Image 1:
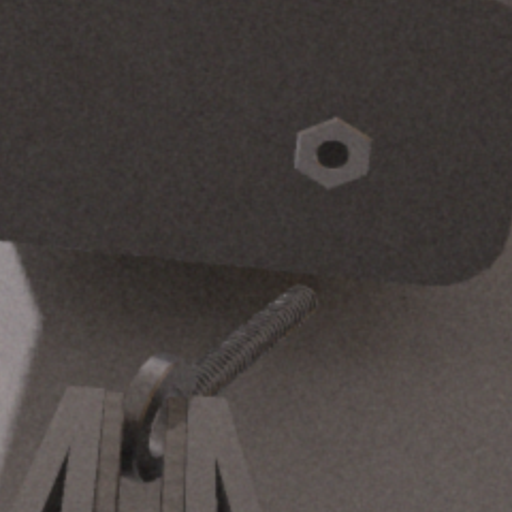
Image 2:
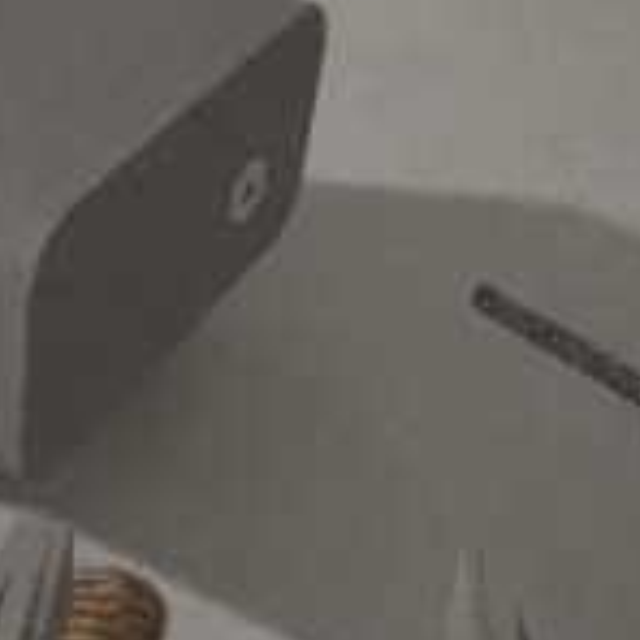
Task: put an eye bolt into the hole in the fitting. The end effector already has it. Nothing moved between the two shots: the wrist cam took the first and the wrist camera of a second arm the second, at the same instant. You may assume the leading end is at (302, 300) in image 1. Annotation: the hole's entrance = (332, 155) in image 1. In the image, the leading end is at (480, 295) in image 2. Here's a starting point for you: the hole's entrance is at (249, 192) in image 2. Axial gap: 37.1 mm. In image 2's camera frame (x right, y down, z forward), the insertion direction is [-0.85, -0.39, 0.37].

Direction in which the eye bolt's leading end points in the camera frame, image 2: [-0.57, -0.43, 0.70]

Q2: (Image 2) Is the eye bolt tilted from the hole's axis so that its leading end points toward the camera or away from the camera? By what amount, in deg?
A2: Away, 24.7°

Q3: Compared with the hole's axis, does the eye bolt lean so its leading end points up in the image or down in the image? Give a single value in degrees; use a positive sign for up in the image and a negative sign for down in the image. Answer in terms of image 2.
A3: 5.9

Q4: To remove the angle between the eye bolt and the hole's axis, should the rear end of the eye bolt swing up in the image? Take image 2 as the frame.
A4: Yes
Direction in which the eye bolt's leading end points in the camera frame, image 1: [0.56, -0.26, 0.79]
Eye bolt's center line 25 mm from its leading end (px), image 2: (621, 378)
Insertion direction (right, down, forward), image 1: [0.19, -0.49, 0.85]
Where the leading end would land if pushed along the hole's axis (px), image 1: (308, 143)
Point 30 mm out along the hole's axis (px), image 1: (331, 280)

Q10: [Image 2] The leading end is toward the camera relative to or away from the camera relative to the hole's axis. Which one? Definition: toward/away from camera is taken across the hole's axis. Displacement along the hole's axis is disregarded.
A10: Toward
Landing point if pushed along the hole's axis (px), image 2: (239, 194)
